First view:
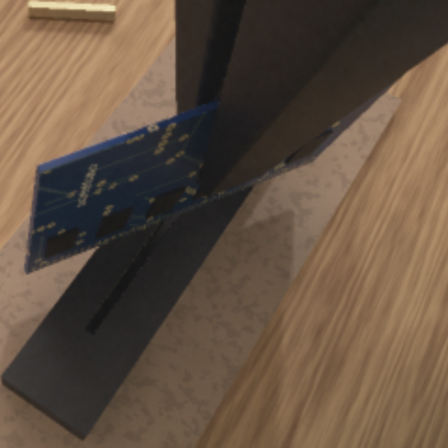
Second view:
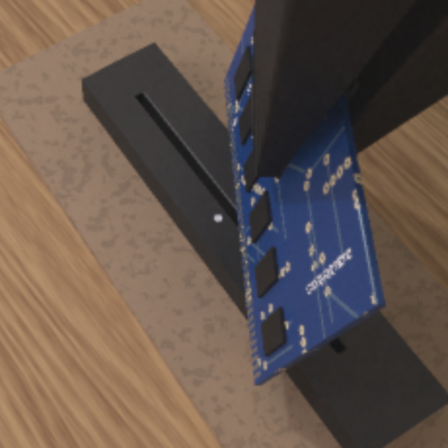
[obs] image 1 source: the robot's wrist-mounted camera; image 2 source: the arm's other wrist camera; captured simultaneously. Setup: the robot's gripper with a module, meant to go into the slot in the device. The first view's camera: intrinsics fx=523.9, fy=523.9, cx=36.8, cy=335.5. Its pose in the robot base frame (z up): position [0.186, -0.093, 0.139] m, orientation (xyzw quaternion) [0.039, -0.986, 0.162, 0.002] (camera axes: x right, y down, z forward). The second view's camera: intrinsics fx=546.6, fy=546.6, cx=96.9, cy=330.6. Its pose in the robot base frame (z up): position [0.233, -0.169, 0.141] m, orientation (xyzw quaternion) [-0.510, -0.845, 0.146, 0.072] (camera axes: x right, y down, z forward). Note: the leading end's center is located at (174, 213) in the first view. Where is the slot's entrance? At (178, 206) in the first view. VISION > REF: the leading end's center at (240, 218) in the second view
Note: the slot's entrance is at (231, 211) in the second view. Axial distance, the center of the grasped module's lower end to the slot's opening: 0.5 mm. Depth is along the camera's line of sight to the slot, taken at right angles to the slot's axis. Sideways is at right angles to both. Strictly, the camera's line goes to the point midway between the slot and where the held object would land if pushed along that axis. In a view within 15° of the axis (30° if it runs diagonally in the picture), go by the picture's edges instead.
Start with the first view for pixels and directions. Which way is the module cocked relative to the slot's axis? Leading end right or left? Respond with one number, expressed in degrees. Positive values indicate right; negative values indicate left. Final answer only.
-5
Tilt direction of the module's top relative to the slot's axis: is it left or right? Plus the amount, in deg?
5° right
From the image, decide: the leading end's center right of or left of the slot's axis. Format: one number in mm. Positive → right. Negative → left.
-0.2
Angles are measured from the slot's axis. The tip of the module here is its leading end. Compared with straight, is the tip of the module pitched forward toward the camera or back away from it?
The tip is pitched back away from the camera.
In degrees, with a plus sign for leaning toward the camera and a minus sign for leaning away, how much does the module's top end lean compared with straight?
+4°
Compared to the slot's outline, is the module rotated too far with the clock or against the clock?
with
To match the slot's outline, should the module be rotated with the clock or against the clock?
against
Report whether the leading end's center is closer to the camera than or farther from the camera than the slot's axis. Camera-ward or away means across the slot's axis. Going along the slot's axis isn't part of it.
Closer
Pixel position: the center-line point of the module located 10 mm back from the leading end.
(186, 196)
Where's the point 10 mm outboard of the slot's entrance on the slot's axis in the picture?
(188, 185)
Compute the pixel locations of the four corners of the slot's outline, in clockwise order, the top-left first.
(248, 101), (256, 105), (95, 330), (87, 324)
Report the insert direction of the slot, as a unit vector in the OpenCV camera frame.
[-0.02, 0.32, 0.95]
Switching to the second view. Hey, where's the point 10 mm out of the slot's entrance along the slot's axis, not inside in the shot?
(240, 189)
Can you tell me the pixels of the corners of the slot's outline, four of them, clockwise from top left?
(138, 99), (145, 95), (343, 343), (334, 349)
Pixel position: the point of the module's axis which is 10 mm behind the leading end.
(253, 197)
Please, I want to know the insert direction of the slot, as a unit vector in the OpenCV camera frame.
[0.03, 0.32, 0.95]
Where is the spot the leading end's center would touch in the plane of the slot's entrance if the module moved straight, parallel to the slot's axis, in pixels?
(239, 219)
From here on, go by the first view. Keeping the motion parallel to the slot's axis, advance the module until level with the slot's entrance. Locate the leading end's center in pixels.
(173, 214)
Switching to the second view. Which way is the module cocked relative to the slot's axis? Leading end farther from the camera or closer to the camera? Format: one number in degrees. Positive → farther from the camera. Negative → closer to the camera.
-3
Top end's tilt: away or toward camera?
away
